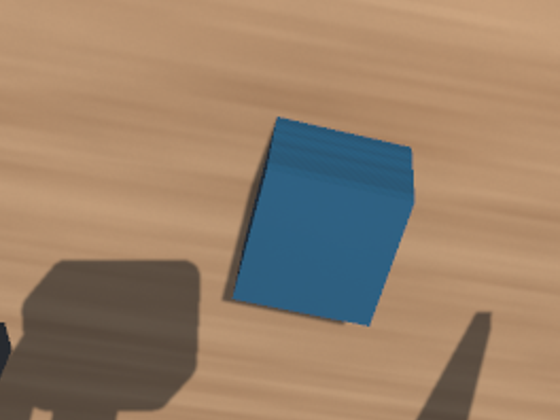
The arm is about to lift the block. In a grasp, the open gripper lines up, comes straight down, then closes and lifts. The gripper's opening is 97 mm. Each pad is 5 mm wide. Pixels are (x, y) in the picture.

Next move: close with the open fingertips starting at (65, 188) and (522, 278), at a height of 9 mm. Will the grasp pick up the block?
Yes.
